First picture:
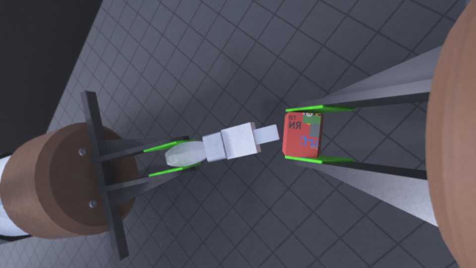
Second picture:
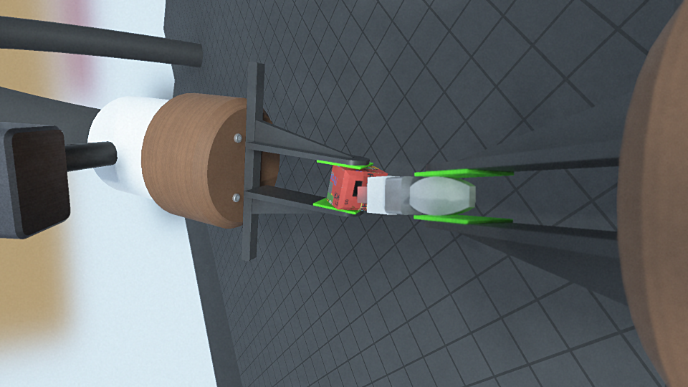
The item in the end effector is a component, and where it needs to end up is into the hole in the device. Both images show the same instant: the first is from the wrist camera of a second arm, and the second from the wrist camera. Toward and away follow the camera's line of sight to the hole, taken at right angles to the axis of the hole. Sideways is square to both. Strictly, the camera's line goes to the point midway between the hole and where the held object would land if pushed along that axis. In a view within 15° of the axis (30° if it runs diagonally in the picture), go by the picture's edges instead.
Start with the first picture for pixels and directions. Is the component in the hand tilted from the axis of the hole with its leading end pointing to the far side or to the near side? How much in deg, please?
2° to the near side

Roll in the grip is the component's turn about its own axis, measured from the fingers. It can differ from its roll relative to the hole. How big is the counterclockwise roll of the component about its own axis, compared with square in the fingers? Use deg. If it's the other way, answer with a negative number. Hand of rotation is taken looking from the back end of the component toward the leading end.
0

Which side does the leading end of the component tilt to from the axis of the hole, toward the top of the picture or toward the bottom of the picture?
Up

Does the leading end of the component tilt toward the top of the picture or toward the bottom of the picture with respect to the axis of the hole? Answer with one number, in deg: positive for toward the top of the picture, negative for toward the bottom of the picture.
19

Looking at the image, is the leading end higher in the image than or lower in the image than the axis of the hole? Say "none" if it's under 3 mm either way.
none

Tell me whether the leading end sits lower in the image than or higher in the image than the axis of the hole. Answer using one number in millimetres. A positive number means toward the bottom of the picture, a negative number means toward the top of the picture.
-2

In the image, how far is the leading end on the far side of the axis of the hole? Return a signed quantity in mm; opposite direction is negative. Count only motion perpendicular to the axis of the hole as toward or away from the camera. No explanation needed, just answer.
0
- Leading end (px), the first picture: (278, 131)
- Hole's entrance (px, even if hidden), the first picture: (285, 136)
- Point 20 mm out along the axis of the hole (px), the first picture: (247, 132)
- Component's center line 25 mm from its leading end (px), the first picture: (233, 142)
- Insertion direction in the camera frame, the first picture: [0.92, 0.10, -0.37]
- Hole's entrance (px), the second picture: (357, 188)
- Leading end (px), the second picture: (360, 194)
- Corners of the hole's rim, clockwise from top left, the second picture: (355, 180), (362, 181), (359, 196), (352, 196)
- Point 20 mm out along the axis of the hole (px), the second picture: (377, 202)
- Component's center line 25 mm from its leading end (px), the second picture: (390, 195)
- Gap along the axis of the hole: 4 mm
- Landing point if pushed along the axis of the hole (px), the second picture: (356, 192)
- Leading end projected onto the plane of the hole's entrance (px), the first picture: (286, 132)
